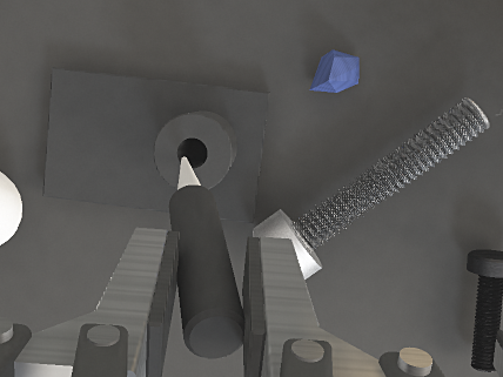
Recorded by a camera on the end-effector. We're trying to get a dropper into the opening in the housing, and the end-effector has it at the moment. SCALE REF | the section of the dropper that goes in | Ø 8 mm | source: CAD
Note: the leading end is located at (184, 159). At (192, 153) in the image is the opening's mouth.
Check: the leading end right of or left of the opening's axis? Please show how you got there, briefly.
Leading end at (184, 159), opening at (192, 153)
Gap along the axis ≈ 0.5 mm
Pushed straight in, it lands at (184, 159)
Its miss has a component of 7.9 px left
Scale that way ≈ 3.54 px/mm
Offset = 7.9 / 3.54 = 2.2 mm
Answer: Left
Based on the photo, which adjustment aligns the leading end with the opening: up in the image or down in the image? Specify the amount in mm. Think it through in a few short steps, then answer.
Leading end at (184, 159), opening at (192, 153)
Gap along the axis ≈ 0.5 mm
Pushed straight in, it lands at (184, 159)
Its miss has a component of 6.2 px down in the image
Scale that way ≈ 3.56 px/mm
Offset = 6.2 / 3.56 = 1.7 mm
Answer: Up, 1.7 mm
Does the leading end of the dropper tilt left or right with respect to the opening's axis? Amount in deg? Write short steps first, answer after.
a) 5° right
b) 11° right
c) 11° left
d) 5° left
Leading end at (184, 159)
50 mm back along its center line: (202, 258)
If it were straight, that would be at (151, 182)
The difference has a component of 47.1 px right
At about 4.79 px/mm, that's 47.1 / 4.79 = 9.8 mm
Its back end leans asin(9.8 / 50) = 11° that way, so its leading end points left
Answer: c
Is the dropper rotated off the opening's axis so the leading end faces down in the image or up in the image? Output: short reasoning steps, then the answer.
Leading end at (184, 159)
50 mm back along its center line: (202, 258)
If it were straight, that would be at (151, 182)
The difference has a component of 78.2 px down in the image
At about 4.74 px/mm, that's 78.2 / 4.74 = 16.5 mm
Its back end leans asin(16.5 / 50) = 19° that way, so its leading end points up in the image
Answer: Up
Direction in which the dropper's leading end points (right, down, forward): [-0.12, -0.46, 0.88]
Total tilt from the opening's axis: 23°
